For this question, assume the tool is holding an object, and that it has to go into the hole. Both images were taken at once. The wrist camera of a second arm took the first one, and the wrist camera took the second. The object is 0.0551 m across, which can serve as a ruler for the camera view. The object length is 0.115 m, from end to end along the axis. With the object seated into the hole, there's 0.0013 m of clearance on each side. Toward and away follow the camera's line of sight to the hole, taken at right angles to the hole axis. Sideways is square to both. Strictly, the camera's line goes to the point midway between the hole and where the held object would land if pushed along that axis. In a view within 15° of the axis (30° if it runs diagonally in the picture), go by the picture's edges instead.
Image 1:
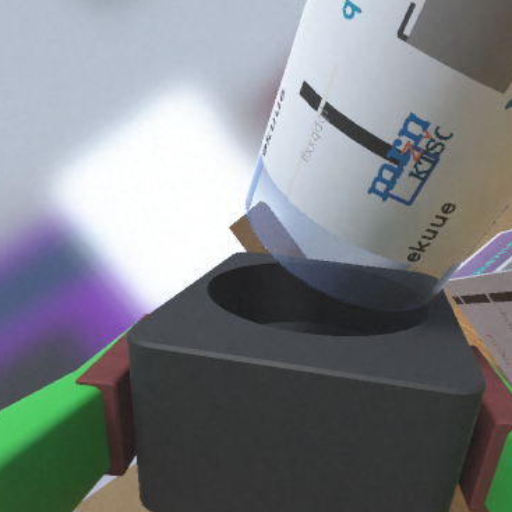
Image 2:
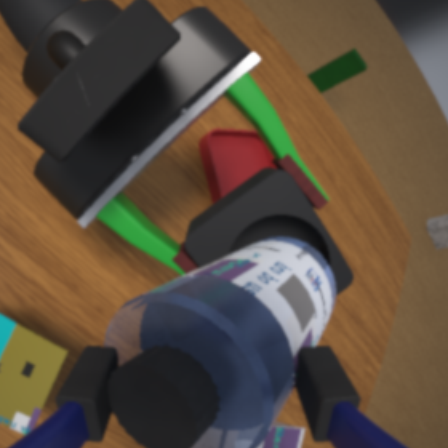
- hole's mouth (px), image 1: (319, 291)
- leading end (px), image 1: (345, 238)
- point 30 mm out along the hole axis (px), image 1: (331, 170)
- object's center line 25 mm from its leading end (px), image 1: (392, 150)
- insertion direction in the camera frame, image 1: [-0.08, 0.91, 0.40]
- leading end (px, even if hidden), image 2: (283, 289)
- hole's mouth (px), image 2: (279, 267)
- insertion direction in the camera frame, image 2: [0.00, -0.28, 0.96]
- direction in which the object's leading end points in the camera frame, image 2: [0.46, -0.19, 0.87]
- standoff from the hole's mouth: 1.3 cm
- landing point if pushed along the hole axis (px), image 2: (278, 280)
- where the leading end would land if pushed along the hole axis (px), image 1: (338, 287)
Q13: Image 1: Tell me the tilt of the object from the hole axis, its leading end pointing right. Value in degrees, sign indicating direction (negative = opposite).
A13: -18.2
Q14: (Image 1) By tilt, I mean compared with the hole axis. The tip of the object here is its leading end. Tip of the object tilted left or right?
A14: Left
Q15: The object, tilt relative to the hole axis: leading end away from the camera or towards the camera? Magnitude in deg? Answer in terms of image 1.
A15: 21.4° away
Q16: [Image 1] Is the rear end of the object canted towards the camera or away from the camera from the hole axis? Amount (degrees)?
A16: 21.4° towards
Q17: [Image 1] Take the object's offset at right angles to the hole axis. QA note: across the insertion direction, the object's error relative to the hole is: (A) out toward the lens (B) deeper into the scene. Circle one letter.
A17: B
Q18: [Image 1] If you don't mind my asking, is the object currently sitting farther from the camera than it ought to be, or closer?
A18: farther
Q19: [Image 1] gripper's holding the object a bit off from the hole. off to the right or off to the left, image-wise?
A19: to the right
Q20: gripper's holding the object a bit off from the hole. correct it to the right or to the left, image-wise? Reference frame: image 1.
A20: to the left
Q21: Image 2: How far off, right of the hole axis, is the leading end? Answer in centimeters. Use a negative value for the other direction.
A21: -0.4
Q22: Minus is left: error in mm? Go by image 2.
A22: -4 mm
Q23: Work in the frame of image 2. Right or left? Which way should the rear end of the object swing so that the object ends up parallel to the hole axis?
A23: right
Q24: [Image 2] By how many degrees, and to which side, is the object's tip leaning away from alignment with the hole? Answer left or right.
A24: 21.4 degrees, right
